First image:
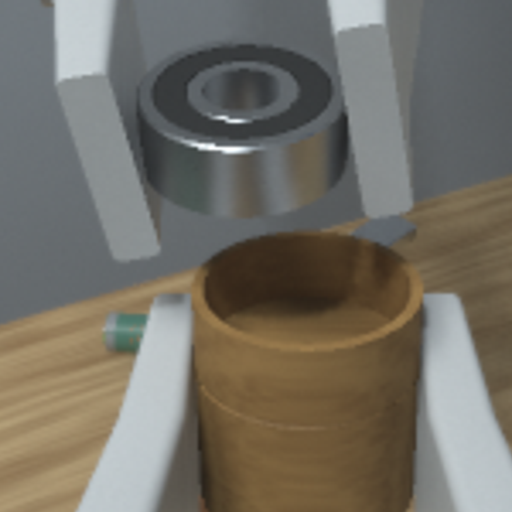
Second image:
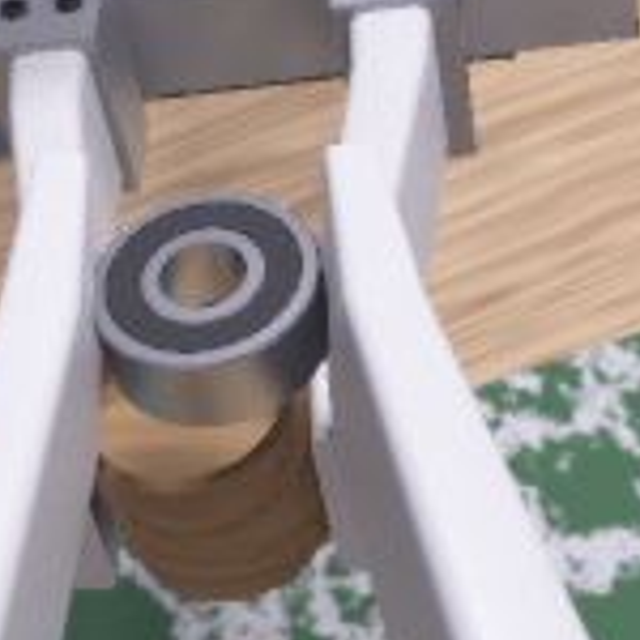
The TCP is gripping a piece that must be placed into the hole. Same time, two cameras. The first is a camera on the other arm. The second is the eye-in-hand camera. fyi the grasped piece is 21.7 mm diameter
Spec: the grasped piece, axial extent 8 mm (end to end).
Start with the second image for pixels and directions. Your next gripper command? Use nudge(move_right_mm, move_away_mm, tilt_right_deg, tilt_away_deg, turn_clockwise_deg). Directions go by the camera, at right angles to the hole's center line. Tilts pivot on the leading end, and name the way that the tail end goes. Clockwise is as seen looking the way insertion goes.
nudge(-5.0, 5.6, -3, -9, 0)
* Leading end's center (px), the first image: (245, 156)
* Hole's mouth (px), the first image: (307, 285)
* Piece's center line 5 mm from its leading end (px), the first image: (243, 116)
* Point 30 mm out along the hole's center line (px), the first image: (307, 20)
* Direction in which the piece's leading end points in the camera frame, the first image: [0.00, 0.80, 0.59]
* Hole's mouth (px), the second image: (181, 378)
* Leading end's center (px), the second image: (219, 333)
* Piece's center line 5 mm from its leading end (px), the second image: (209, 297)
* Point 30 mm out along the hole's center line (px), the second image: (112, 208)
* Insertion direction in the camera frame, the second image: [0.19, 0.66, 0.73]
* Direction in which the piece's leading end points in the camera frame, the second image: [0.18, 0.77, 0.61]
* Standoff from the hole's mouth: 13.7 mm
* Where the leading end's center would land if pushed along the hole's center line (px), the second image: (244, 405)
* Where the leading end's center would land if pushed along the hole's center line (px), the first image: (247, 268)
